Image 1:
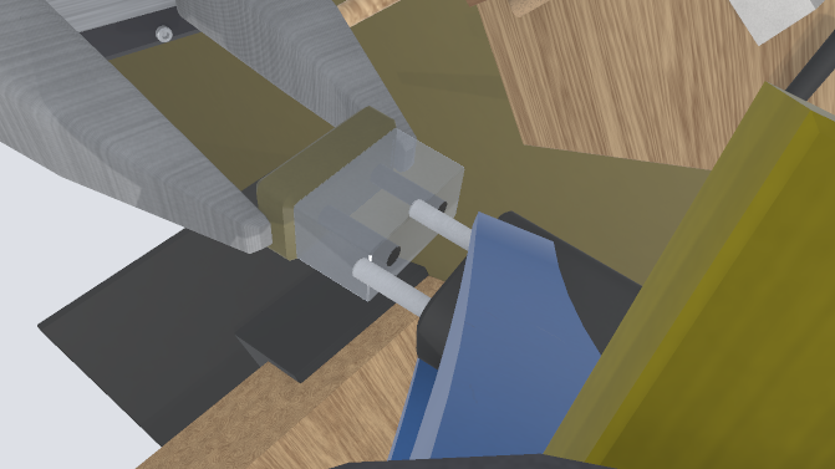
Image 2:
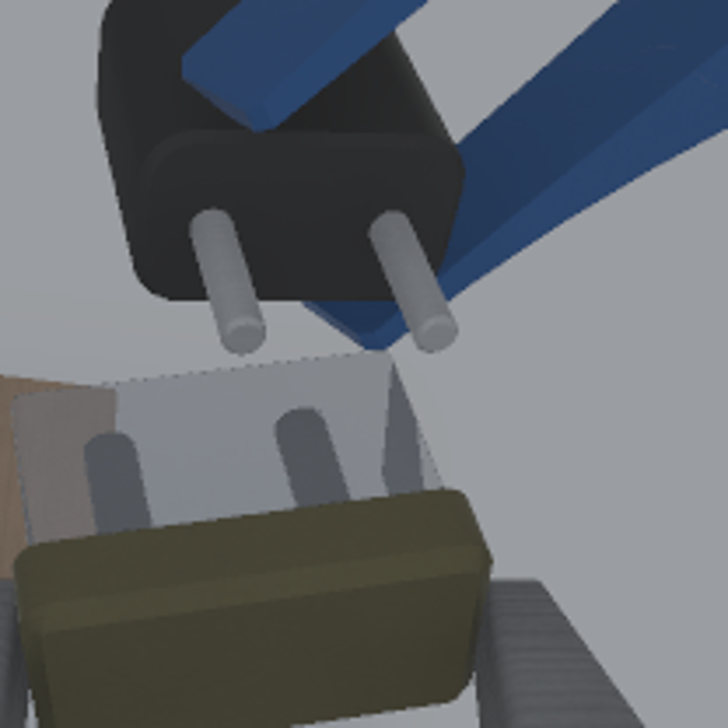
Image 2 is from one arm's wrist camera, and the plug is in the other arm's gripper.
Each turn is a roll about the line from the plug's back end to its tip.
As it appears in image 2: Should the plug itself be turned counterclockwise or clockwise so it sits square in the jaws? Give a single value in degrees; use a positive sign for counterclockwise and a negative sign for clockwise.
31.9
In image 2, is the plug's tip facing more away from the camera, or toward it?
Toward
